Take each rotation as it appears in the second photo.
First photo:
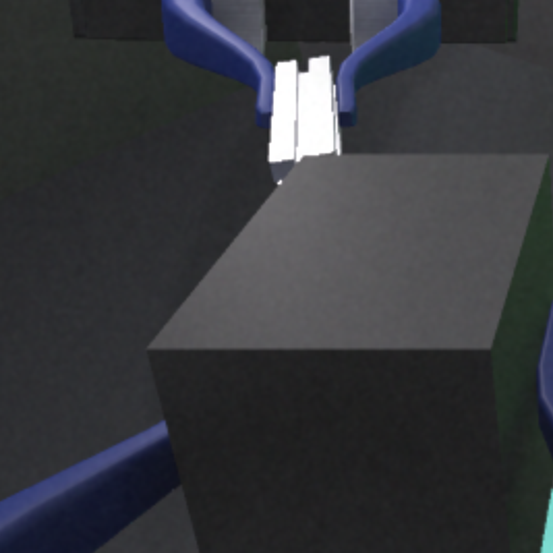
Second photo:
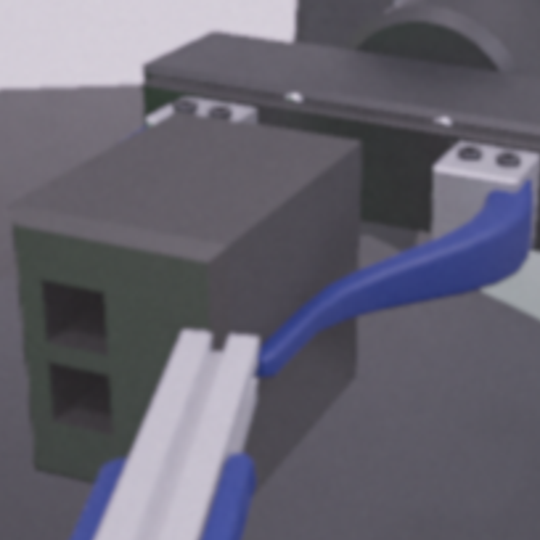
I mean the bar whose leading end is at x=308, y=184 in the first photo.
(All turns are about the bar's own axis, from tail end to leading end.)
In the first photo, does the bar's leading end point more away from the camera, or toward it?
Toward
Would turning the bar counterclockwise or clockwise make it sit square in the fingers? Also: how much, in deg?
9° counterclockwise
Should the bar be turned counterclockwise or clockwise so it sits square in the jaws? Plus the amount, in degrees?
9° counterclockwise
